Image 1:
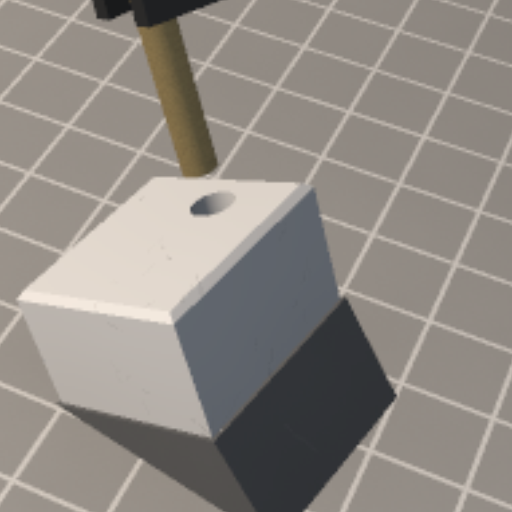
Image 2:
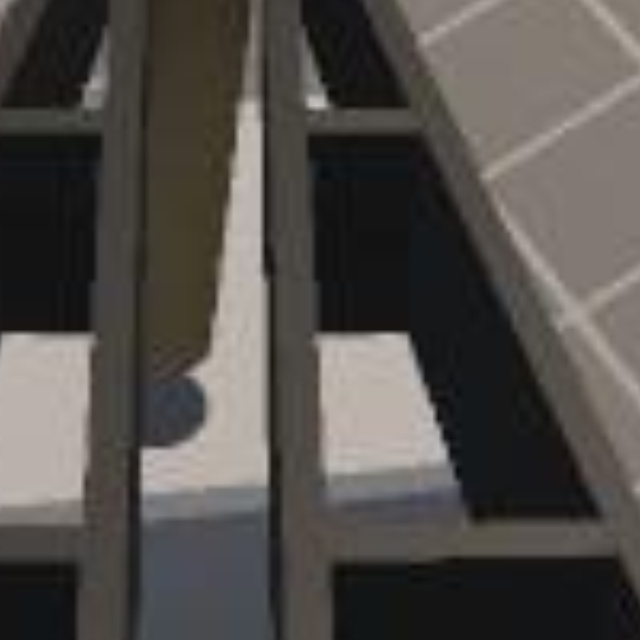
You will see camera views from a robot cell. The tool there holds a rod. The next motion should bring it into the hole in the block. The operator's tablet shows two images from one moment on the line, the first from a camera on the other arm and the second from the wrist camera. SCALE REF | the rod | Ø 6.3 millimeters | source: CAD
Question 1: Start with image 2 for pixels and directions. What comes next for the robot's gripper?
It's lined up and straight, so slide it straight in.
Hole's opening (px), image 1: (212, 203)
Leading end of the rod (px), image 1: (200, 169)
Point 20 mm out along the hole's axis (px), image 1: (179, 93)
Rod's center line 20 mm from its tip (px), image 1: (166, 54)
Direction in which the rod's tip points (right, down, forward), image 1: [0.32, 0.73, 0.61]
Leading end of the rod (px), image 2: (165, 340)
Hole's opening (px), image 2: (148, 404)
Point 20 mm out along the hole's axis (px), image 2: (171, 191)
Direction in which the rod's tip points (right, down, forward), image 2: [-0.08, 0.82, 0.56]
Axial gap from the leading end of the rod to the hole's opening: 6.5 mm
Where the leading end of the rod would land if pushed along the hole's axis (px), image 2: (158, 405)
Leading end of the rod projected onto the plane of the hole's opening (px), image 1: (210, 203)
